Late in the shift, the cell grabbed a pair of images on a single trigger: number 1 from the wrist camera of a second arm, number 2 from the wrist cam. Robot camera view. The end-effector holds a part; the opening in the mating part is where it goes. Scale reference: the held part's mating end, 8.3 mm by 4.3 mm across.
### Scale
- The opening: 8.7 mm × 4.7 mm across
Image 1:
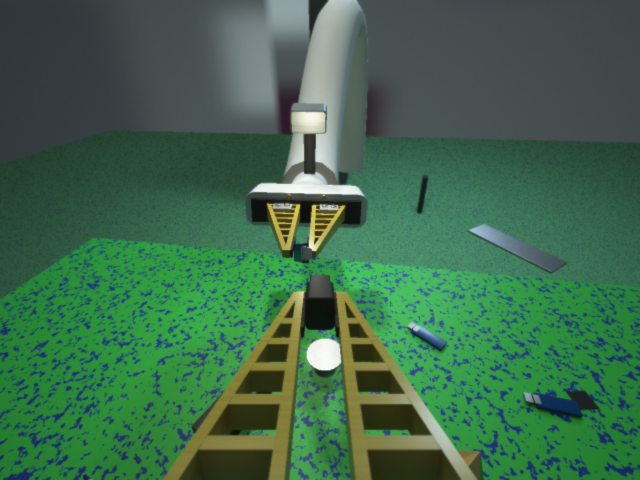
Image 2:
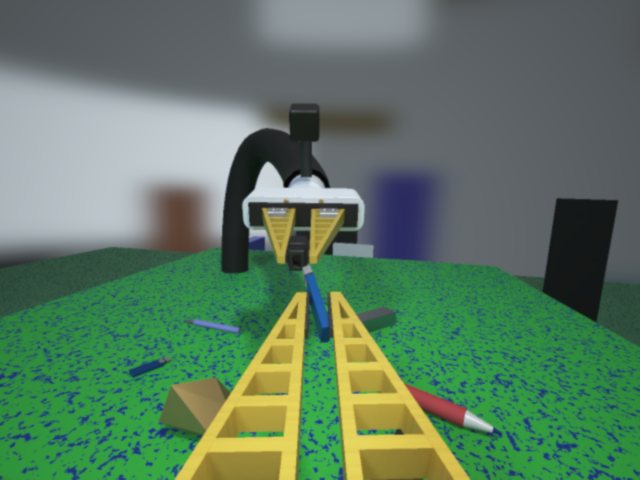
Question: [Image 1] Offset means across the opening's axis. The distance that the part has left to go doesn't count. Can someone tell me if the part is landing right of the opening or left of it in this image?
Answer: It's landing left of it.

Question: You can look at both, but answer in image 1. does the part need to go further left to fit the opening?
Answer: no

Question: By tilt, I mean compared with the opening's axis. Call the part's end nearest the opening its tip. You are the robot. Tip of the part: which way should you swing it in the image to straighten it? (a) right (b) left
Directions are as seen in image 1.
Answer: b

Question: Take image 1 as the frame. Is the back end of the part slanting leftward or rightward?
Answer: It slants leftward.

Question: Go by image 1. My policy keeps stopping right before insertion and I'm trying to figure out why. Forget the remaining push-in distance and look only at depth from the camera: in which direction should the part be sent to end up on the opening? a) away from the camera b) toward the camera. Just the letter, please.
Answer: a

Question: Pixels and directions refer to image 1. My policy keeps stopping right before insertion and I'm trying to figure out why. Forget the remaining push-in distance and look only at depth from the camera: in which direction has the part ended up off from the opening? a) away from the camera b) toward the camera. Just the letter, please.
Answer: b

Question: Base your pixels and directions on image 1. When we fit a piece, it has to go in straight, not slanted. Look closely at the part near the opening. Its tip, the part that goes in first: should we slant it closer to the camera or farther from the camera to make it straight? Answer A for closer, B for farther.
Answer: B
